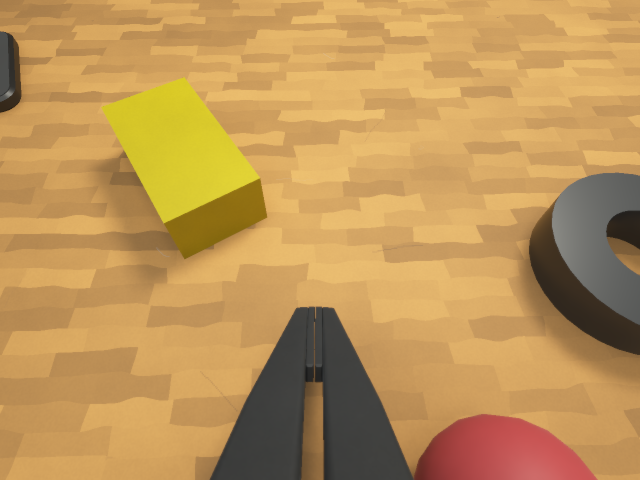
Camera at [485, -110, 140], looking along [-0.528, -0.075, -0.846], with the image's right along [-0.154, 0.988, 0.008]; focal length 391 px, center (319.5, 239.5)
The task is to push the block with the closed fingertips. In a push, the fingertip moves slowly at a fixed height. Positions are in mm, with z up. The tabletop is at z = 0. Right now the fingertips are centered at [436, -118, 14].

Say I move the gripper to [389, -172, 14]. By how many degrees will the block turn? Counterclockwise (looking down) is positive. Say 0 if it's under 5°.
0

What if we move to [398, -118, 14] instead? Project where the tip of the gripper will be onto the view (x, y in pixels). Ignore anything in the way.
[330, 223]

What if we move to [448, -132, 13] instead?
[266, 343]
